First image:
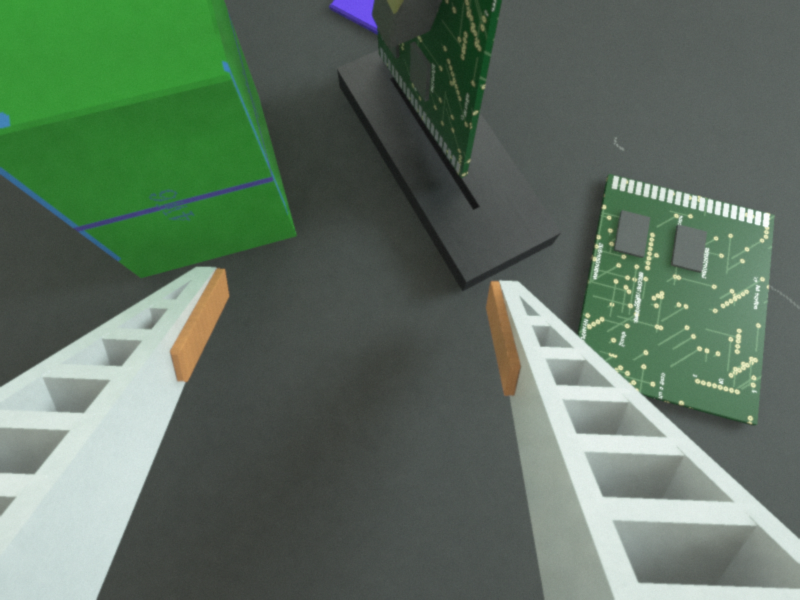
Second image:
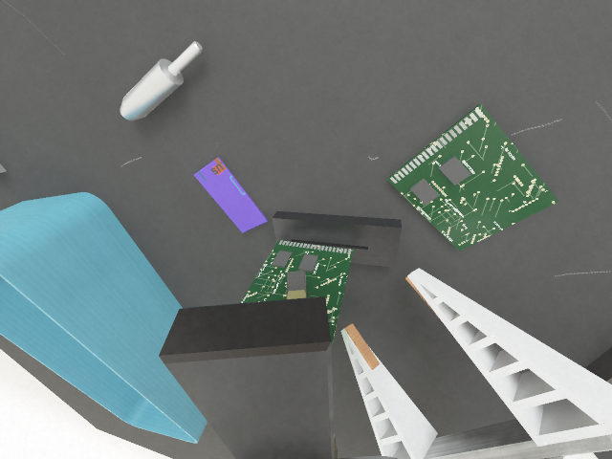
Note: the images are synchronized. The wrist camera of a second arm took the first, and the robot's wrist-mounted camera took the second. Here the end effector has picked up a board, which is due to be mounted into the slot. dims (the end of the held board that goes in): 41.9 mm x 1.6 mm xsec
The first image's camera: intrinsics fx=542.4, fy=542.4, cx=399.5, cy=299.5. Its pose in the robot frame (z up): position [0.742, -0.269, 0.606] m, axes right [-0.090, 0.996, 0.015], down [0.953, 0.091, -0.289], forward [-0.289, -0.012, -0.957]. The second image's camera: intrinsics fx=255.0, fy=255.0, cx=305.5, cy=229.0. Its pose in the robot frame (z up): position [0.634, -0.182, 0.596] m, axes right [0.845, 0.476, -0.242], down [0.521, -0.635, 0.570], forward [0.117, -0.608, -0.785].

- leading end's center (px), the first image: (420, 112)
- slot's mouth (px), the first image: (433, 140)
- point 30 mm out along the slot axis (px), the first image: (444, 52)
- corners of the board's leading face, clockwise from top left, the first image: (379, 55), (384, 53), (466, 175), (460, 178)
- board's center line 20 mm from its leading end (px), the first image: (423, 51)
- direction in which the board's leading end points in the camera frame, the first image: [0.01, 0.33, 0.94]
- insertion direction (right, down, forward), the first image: [-0.02, 0.29, 0.96]
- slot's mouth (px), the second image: (328, 244)
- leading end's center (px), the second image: (314, 245)
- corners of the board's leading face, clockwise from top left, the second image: (279, 239), (353, 249), (353, 251), (279, 242)
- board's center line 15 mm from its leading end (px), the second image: (306, 264)
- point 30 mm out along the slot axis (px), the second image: (316, 285)
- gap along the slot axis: 2.4 mm
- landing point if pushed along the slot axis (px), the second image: (315, 242)
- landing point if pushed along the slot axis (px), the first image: (420, 118)
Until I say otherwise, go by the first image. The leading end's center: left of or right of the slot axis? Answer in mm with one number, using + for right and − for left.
-3.8
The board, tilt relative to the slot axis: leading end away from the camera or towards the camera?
towards
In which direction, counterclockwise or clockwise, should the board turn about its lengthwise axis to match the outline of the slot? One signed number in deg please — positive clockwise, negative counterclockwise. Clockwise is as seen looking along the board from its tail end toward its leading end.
0
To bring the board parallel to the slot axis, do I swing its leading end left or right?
left
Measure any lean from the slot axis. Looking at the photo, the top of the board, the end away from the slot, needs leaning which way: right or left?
right
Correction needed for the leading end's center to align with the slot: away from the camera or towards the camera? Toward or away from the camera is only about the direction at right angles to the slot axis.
towards
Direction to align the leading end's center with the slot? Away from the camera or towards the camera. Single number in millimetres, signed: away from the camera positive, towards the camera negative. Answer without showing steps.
-5.9
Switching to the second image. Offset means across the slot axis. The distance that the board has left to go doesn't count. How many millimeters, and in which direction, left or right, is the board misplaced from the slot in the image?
6.8 mm, left
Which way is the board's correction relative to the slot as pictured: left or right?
Right
